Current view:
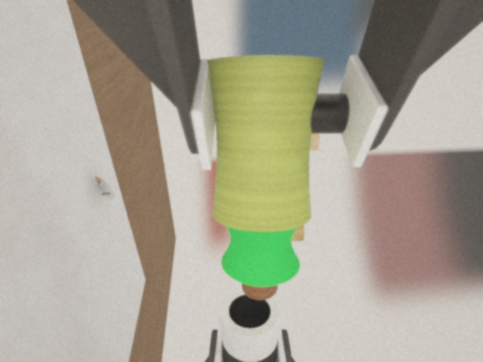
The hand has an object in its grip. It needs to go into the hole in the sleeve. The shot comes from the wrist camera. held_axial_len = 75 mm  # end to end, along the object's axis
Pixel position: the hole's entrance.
[249, 309]
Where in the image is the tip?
[259, 287]
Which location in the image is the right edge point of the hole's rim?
[269, 310]
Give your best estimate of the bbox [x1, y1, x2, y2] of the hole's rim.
[229, 294, 269, 327]
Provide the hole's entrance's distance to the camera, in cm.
11.0 cm
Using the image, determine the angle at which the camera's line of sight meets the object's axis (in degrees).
51
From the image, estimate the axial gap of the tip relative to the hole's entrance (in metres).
0.0086
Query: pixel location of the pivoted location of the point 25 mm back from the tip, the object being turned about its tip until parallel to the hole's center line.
[260, 228]
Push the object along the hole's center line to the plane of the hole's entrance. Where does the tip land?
[259, 305]
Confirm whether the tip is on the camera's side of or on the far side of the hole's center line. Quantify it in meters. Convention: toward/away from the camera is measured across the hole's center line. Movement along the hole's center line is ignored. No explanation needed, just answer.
0.0021 m to the far side
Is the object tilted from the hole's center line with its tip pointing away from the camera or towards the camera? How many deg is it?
5° towards
